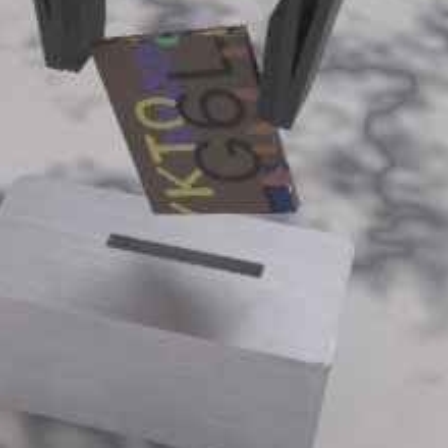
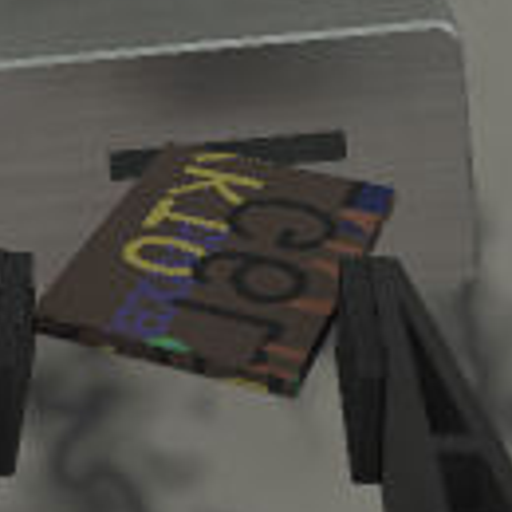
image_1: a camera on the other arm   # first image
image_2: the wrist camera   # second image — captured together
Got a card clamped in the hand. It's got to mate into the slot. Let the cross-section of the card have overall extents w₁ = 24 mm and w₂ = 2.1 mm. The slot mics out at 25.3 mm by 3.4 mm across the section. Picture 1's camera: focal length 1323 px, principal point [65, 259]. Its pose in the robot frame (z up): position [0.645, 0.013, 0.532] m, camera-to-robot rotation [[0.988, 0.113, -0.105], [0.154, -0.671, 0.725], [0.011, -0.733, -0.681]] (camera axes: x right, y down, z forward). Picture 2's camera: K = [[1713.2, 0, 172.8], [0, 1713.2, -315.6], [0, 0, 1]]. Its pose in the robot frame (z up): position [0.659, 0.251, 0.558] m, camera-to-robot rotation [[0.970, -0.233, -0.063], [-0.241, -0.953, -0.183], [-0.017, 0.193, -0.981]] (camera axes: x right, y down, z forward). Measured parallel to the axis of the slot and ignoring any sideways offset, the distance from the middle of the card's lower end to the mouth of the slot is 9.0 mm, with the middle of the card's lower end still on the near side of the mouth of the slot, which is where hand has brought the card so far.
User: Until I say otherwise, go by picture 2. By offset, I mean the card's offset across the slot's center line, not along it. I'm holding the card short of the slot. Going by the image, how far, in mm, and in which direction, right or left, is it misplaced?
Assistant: 5.3 mm, right

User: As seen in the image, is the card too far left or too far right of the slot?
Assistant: Too far right

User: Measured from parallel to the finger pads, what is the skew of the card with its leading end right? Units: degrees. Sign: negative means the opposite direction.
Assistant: 21

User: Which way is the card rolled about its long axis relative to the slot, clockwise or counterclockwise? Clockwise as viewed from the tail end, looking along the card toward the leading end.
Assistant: Clockwise

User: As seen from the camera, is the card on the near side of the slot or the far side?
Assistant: near
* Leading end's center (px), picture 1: [225, 210]
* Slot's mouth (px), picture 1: [184, 255]
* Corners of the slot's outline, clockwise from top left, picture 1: [110, 232], [264, 264], [260, 278], [104, 246]
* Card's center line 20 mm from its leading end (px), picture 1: [188, 104]
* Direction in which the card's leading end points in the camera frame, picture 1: [0.34, 0.75, 0.56]
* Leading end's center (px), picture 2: [279, 172]
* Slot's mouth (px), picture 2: [227, 155]
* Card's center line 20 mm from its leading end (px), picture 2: [208, 278]
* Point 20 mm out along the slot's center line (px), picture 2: [230, 253]
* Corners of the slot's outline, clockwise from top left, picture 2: [107, 152], [344, 130], [347, 159], [110, 181]
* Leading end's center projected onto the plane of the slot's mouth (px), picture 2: [275, 132]
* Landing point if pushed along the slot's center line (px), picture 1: [220, 253]

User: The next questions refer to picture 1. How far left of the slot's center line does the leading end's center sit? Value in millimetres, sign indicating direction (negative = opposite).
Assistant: -5.6

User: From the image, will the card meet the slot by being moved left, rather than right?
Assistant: Yes
